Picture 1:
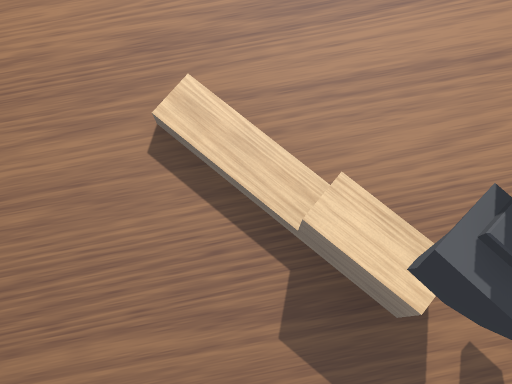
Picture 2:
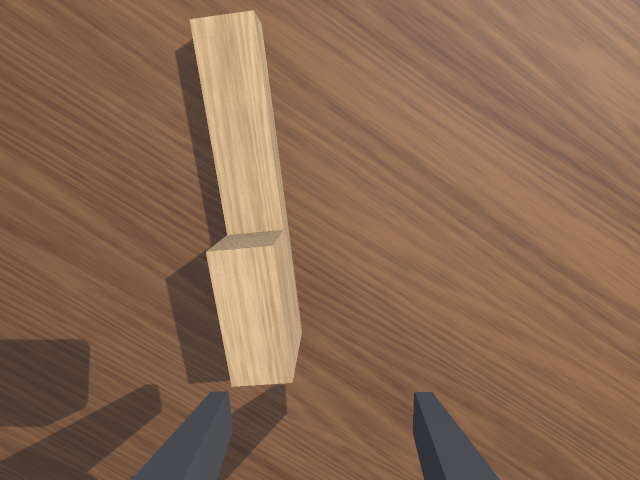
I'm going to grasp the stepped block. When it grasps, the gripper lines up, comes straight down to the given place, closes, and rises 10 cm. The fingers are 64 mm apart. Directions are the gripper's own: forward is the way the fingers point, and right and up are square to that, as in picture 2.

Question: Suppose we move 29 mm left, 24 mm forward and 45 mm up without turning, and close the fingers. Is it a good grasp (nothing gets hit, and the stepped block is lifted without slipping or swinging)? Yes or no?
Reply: No

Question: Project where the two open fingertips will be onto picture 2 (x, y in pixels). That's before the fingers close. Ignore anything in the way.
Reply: (165, 270) and (328, 267)

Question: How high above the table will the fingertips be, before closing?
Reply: 48 mm

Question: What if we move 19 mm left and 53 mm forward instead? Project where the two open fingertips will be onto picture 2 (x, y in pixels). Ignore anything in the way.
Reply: (223, 335) and (351, 334)

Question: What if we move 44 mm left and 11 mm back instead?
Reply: (91, 432) and (282, 434)

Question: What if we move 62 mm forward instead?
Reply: (264, 326) and (388, 325)
